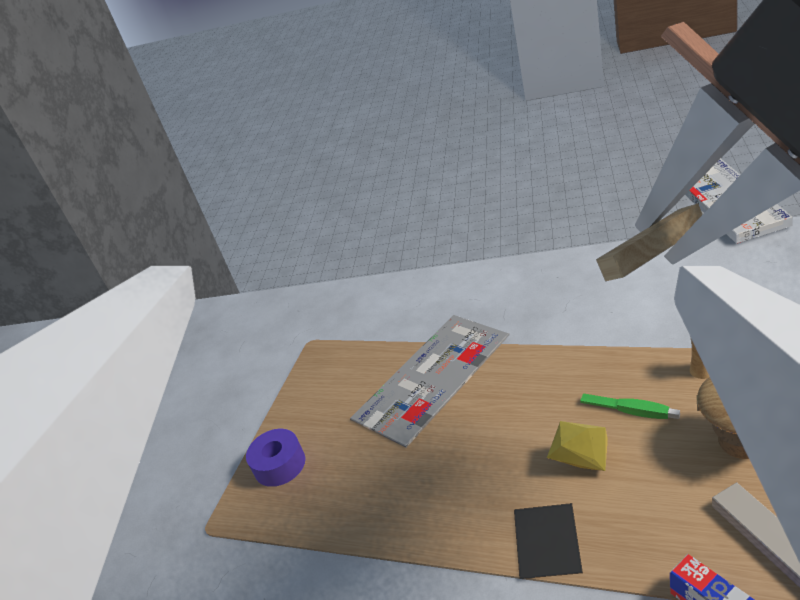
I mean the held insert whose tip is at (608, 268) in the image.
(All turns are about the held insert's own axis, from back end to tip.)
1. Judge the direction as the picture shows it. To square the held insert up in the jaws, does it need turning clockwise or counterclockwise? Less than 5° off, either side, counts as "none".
Counterclockwise

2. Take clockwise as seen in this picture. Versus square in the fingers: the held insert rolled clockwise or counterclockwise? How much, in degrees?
Clockwise, 26.1°

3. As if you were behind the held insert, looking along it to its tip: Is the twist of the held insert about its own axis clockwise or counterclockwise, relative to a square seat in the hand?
Counterclockwise

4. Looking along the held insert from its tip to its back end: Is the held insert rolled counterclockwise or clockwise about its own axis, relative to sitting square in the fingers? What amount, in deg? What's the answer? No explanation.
Clockwise, 26.1°
